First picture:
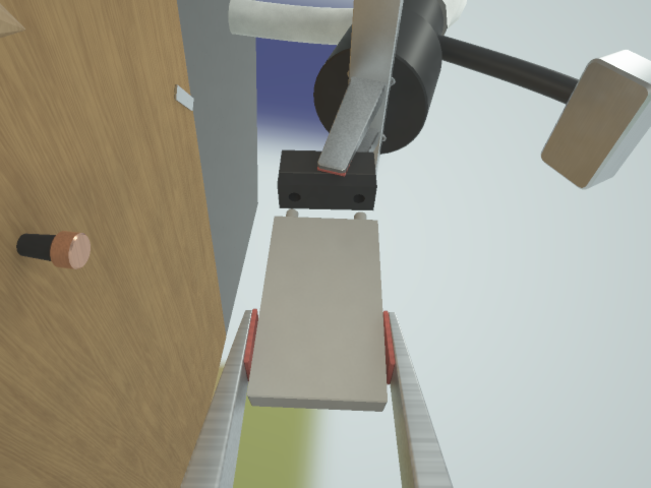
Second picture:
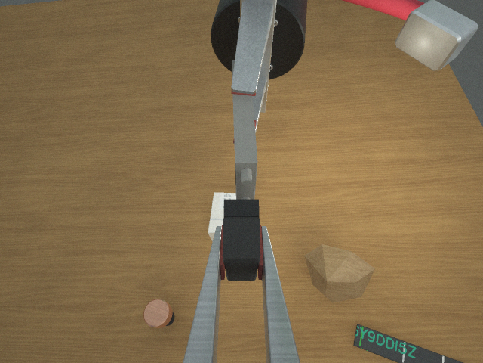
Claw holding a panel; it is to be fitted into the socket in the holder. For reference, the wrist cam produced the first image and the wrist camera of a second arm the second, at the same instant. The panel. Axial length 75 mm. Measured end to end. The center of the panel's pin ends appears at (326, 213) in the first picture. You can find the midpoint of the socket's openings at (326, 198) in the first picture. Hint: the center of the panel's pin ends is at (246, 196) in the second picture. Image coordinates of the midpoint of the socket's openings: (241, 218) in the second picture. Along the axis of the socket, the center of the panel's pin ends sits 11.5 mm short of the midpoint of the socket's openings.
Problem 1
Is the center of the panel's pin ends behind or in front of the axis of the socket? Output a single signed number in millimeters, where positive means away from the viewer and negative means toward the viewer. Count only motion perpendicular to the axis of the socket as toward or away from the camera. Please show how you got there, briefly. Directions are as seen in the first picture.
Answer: The first picture: tip at (326, 213), socket at (326, 198)
The second picture: tip at (246, 196), socket at (241, 218)
Let g be the gap along the axis, d the offset away from the first picture's camera, and s the offset to the right in the first picture
s ≈ 0.0 mm
In the first picture it looks 6.3 mm out along the axis: 0.69 g + 0.72 d = 6.3
In the second picture it looks 2.4 mm across the axis (right is positive): -1.0 d + 0.01 s = 2.4
Solving: g = 11.6 mm, d = -2.4 mm
So: -2.4
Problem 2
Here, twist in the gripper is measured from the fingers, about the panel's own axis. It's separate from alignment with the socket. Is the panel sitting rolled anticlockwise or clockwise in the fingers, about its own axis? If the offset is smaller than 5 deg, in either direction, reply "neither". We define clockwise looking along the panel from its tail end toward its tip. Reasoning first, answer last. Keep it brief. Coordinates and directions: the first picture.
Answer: Across its tip, its midline runs from (286, 211) to (366, 215)
Square in the fingers, that would run from (286, 211) to (366, 215)
So it's rolled about 0°
So: neither
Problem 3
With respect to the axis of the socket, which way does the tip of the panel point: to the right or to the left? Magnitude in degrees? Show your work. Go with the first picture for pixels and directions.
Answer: Tip at (326, 213)
50 mm back along its center line: (320, 325)
If it were straight, that would be at (324, 323)
The difference has a component of 3.2 px to the left
At about 3.02 px/mm, that's 3.2 / 3.02 = 1.1 mm
Its tail end leans asin(1.1 / 50) = 1° that way, so its tip points to the right
So: Right, 1 deg
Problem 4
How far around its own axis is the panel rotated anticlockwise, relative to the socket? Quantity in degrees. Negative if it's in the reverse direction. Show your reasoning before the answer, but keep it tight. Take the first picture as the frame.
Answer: Across its tip, its midline runs from (286, 211) to (366, 215)
Matched to the socket, that would run from (286, 211) to (366, 215)
So it's rolled about 0°
So: 0
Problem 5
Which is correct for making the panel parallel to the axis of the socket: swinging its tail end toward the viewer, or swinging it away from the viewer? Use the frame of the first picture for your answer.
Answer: Toward
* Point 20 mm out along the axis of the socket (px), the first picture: (326, 233)
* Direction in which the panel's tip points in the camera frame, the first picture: [0.04, -0.79, 0.61]
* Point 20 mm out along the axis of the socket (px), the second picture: (241, 181)
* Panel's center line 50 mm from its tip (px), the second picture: (242, 119)
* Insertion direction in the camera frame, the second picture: [0.00, 0.87, -0.49]
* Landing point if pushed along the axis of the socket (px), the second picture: (246, 218)
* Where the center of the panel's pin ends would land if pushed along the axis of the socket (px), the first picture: (326, 194)
